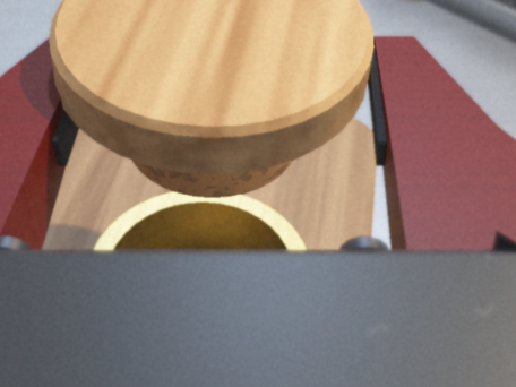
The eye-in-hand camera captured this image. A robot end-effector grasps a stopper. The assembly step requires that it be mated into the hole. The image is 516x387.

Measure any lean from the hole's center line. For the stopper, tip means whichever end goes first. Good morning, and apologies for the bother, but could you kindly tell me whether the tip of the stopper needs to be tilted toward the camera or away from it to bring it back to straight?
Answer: Toward

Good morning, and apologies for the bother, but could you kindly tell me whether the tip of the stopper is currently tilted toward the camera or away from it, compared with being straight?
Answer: Away

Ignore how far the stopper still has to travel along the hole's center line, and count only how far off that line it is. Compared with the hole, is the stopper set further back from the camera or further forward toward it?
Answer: Further back

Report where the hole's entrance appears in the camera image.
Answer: (200, 270)

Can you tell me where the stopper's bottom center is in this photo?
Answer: (213, 132)

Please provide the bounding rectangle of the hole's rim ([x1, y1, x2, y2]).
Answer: [105, 201, 293, 354]

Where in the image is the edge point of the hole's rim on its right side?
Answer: (293, 270)

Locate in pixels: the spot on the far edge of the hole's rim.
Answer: (203, 201)

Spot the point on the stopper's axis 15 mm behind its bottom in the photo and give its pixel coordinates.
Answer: (214, 62)

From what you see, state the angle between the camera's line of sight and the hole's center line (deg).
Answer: 38°

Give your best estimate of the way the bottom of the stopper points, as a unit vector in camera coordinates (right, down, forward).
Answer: [-0.08, 0.78, 0.62]

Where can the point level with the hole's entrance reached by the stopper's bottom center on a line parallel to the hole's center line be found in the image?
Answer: (209, 256)
